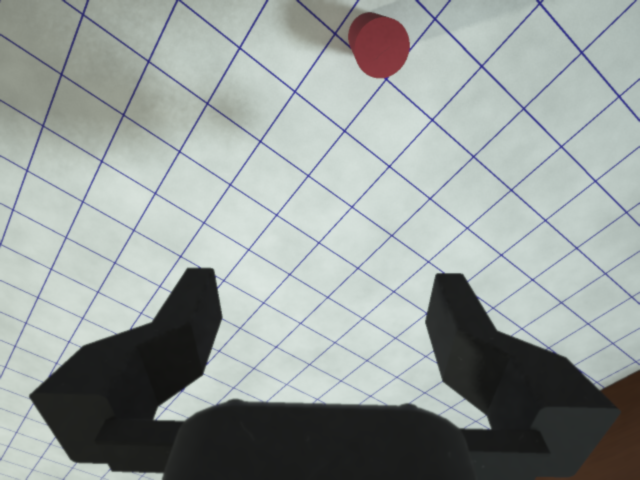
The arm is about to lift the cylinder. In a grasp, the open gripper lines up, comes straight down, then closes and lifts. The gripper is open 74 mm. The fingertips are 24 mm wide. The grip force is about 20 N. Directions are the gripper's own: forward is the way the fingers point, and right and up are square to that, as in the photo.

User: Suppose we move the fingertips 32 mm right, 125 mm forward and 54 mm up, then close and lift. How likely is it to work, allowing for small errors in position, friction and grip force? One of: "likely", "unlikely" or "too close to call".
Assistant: too close to call
